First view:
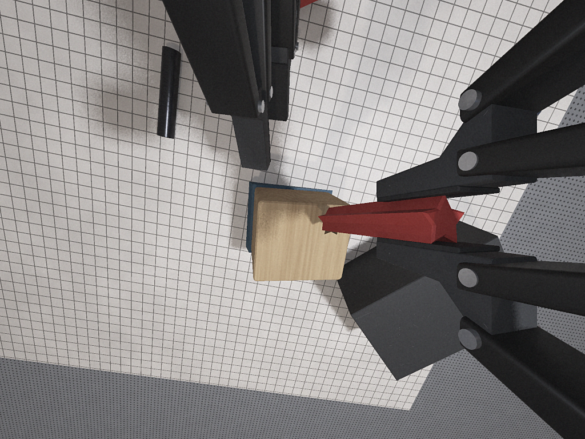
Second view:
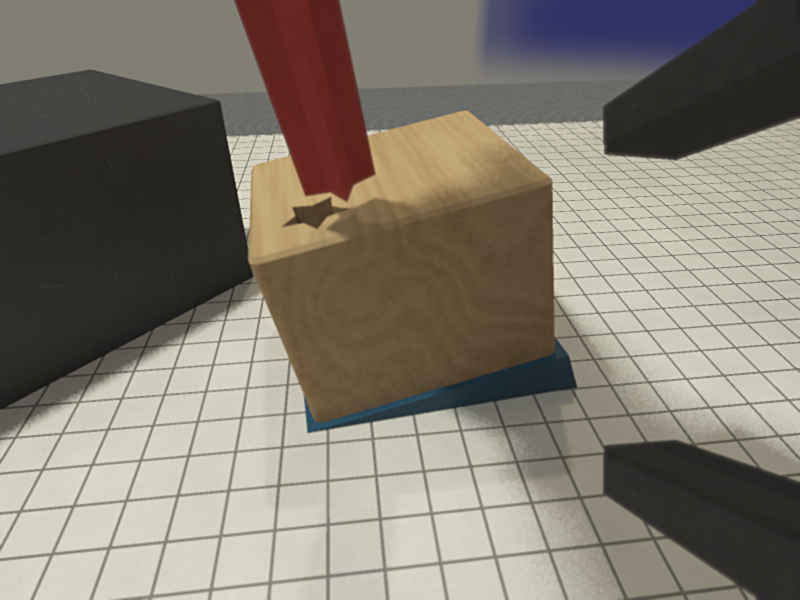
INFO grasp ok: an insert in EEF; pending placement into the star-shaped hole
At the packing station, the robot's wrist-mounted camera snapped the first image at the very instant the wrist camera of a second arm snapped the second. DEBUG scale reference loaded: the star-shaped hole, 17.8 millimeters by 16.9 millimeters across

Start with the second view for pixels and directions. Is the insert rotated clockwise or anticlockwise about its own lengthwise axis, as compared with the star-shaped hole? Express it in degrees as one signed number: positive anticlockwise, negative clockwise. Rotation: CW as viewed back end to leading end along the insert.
2.3
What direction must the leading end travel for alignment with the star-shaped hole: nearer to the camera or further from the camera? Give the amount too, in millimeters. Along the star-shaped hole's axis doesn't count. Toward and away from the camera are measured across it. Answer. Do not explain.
Further, 7.5 mm
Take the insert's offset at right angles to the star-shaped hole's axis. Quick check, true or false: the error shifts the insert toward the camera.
True
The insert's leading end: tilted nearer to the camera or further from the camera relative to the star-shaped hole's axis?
Further
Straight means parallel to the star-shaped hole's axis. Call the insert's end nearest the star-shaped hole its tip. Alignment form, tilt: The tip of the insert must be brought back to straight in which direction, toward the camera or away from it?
The tip must be brought back 18.0° toward the camera.
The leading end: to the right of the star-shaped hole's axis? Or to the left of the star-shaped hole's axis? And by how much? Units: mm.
Right, 8.0 mm
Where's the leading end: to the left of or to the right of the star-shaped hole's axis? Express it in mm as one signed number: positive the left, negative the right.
-8.0
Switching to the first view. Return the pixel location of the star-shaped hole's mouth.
[332, 225]
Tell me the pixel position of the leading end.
[328, 220]
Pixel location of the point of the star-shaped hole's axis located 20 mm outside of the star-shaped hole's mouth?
[342, 235]
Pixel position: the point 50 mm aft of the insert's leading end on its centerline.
[368, 220]
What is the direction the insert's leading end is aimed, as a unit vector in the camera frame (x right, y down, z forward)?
[-0.24, 0.00, 0.97]
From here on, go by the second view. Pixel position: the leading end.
[338, 180]
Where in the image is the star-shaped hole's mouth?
[314, 213]
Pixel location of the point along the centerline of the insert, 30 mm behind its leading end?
[304, 59]
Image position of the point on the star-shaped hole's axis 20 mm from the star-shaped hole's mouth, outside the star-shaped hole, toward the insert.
[290, 137]
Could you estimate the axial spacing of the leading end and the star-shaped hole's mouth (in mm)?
9.8 mm
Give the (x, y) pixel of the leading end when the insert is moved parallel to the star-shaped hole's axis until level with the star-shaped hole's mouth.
[348, 217]
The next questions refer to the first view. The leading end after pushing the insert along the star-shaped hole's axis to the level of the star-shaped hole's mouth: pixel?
[323, 216]
